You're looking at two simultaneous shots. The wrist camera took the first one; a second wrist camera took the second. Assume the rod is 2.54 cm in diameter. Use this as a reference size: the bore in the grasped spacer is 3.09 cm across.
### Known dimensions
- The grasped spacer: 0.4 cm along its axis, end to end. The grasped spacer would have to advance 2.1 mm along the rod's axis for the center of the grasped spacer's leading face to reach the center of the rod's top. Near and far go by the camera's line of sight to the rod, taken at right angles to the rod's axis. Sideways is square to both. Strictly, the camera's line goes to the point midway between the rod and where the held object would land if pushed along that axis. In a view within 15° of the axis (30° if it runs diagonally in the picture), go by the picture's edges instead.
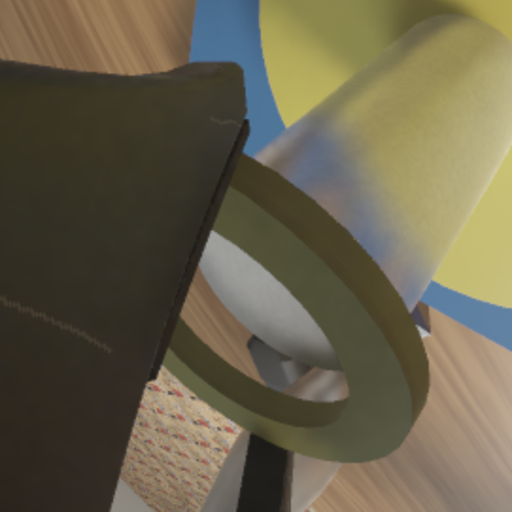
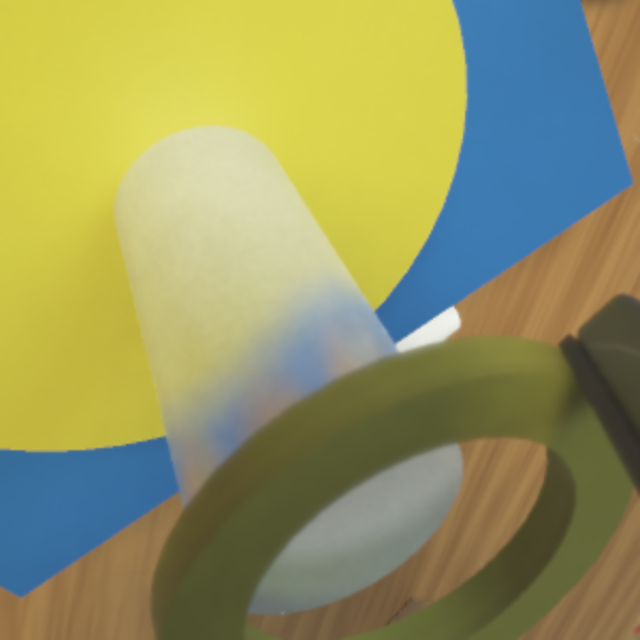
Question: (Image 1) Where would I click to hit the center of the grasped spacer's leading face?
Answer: (244, 305)
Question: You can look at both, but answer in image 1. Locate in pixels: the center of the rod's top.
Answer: (281, 287)
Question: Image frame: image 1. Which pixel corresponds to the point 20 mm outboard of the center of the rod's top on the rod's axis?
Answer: (156, 421)
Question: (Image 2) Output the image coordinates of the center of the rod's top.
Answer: (337, 519)
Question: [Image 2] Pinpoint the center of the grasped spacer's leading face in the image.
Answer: (397, 527)
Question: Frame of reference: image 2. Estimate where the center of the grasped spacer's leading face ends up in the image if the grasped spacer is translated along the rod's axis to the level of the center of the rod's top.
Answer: (387, 506)
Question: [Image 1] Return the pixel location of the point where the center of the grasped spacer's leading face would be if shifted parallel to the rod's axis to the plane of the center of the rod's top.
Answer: (255, 293)
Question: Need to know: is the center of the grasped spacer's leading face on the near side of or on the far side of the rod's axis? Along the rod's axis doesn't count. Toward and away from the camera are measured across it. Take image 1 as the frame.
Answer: Far side
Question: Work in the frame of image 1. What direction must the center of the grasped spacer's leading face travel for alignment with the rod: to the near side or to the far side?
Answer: Near side
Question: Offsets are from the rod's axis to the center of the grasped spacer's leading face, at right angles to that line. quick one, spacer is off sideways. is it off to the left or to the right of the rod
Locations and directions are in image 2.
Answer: to the right
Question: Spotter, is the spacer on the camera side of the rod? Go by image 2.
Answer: No
